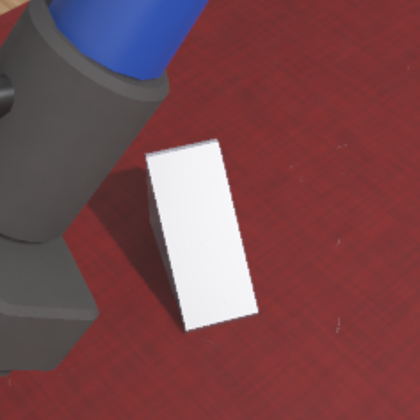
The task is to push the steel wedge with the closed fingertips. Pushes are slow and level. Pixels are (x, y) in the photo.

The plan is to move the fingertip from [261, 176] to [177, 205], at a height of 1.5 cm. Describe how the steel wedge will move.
It slides, and turns counterclockwise by about 35° (seen from above).
